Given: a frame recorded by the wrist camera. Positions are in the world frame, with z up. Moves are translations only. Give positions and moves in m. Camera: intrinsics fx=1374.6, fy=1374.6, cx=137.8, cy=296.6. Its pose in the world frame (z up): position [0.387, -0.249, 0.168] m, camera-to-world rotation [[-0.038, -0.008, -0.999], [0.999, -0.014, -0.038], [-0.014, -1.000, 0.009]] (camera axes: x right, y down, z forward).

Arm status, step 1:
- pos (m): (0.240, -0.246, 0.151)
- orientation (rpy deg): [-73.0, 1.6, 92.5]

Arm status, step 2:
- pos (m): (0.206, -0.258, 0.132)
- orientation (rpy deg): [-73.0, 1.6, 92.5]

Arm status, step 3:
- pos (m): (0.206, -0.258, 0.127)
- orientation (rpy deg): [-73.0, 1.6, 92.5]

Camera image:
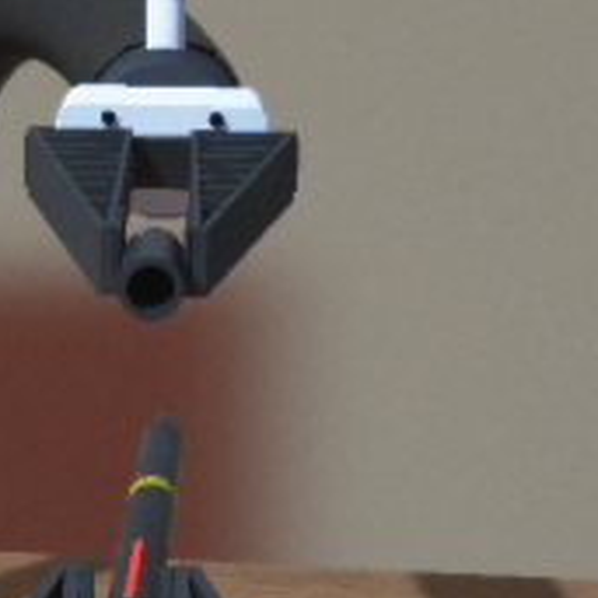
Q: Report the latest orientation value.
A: [-73.0, 1.6, 92.5]

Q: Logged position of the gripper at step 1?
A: (0.240, -0.246, 0.151)
